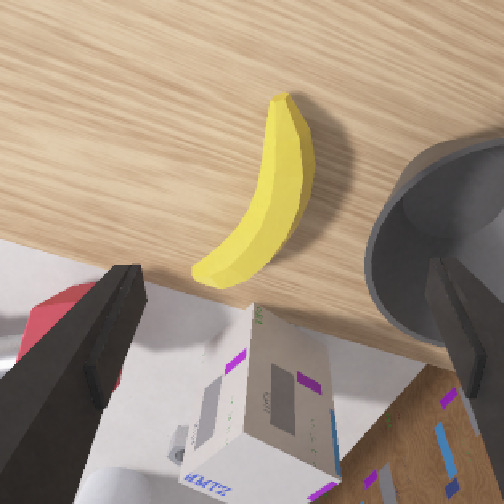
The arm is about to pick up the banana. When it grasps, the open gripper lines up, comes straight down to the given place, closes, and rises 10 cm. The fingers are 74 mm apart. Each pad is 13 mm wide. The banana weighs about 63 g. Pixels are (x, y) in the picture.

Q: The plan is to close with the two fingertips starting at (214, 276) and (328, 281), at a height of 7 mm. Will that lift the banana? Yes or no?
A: No
